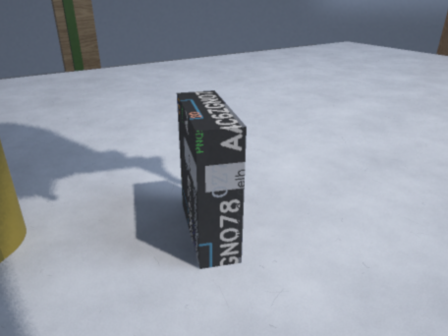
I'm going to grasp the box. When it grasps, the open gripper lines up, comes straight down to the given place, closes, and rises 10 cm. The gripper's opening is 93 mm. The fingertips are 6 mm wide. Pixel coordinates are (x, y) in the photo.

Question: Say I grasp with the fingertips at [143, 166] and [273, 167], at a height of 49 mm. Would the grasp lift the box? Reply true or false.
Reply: true
